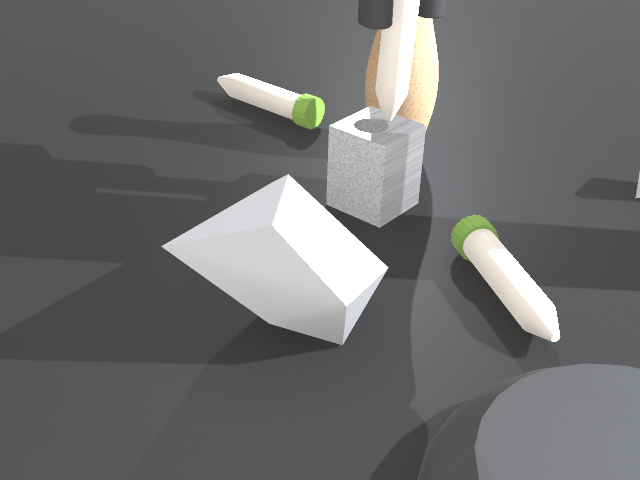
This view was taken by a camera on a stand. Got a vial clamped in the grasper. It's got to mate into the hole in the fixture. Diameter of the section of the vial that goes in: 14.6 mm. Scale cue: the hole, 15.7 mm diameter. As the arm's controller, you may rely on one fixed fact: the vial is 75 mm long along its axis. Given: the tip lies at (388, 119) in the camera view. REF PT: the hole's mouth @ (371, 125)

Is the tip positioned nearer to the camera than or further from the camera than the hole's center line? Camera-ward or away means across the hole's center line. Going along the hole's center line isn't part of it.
Further

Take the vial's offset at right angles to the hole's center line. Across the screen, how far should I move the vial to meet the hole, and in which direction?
7.5 mm to the left

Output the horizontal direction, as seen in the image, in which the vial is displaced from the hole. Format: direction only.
right

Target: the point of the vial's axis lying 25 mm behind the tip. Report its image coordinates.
(394, 66)

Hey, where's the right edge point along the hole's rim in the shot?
(388, 126)

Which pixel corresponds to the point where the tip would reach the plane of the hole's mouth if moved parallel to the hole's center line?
(388, 121)
